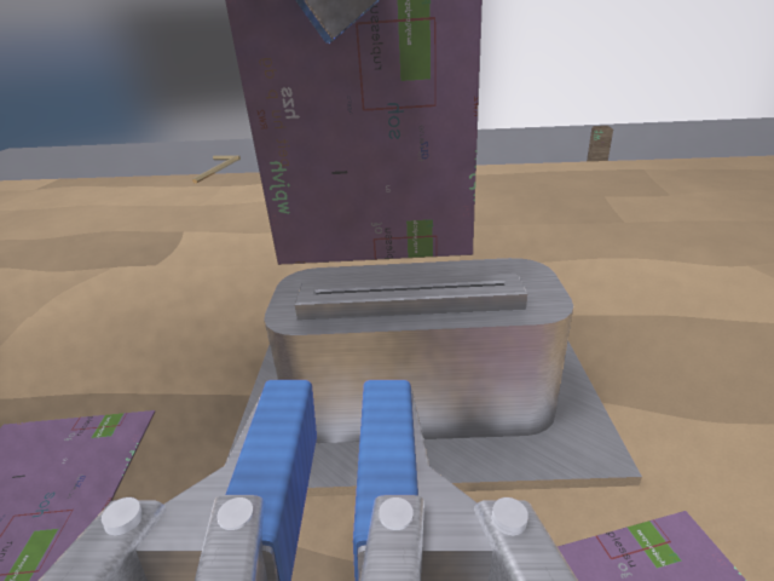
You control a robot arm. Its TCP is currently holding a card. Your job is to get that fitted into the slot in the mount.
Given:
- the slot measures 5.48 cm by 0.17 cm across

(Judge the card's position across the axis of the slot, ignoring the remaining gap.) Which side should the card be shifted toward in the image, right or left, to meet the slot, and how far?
Right, 9.3 mm
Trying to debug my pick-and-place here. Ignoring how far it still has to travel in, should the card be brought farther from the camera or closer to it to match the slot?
Farther
